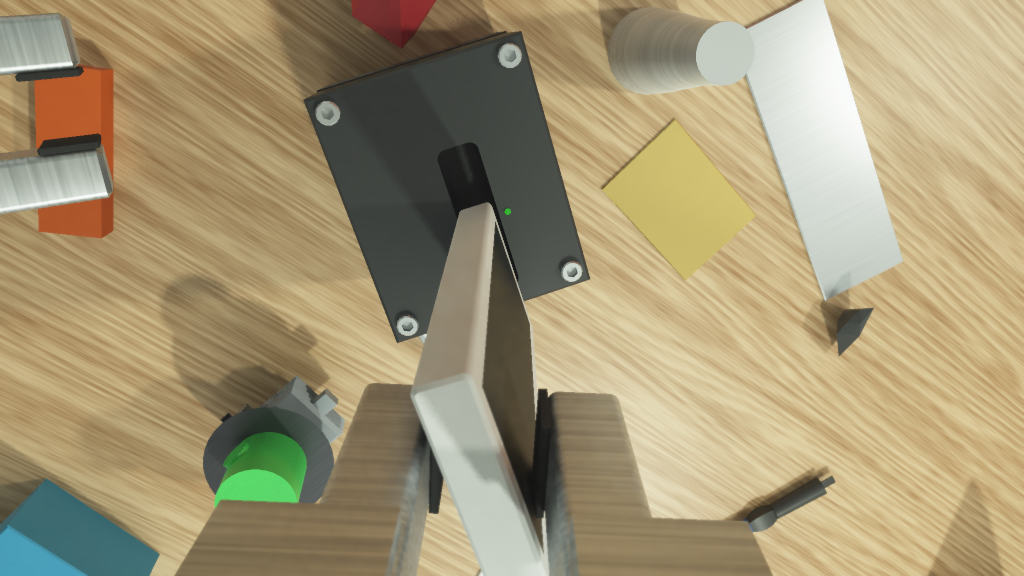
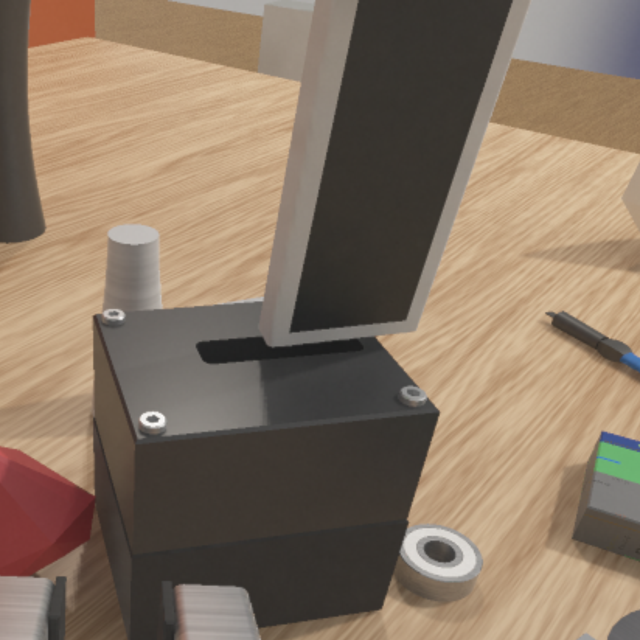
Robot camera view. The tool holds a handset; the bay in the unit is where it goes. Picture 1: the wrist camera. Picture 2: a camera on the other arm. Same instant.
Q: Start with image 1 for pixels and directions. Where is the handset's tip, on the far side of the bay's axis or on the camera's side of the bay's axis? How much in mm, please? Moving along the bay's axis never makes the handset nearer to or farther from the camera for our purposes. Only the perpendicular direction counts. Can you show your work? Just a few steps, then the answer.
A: Image 1: leading end at (497, 273), bay at (479, 220)
Image 2: leading end at (337, 330), bay at (279, 346)
Let g be the gap along the axis, d the offset away from image 1's camera, and s the offset to the right in image 1
s ≈ -0.8 mm
In image 1 it looks 17.3 mm out along the axis: 0.24 g + 0.97 d + 0.01 s = 17.3
In image 2 it looks 6.4 mm out along the axis: 0.87 g + 0.22 d + 0.44 s = 6.4
Solving: g = 3.5 mm, d = 17.0 mm
Answer: 17.0 mm to the far side
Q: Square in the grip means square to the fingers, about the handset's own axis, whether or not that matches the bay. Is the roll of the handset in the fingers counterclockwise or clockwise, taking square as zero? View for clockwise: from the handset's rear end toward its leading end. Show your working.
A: Across its leading end, its midline runs from (483, 277) to (510, 269)
Square in the fingers, that would run from (483, 272) to (511, 273)
So it's rolled about 21° counterclockwise
Answer: Counterclockwise
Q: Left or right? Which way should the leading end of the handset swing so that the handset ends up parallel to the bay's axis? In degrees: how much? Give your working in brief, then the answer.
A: Leading end at (497, 273)
50 mm back along its center line: (493, 337)
If it were straight, that would be at (519, 331)
The difference has a component of 26.3 px left
At about 4.02 px/mm, that's 26.3 / 4.02 = 6.5 mm
Its rear end leans asin(6.5 / 50) = 7° that way, so its leading end points right
Answer: 7 degrees left
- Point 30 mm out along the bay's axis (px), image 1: (489, 245)
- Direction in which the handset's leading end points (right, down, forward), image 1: [-0.01, -0.33, 0.94]
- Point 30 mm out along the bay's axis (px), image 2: (294, 245)
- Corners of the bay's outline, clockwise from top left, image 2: (193, 342), (349, 328), (367, 350), (204, 365)
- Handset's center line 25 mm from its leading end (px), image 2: (357, 253)
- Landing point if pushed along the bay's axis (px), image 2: (335, 340)
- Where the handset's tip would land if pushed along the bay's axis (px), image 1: (495, 270)
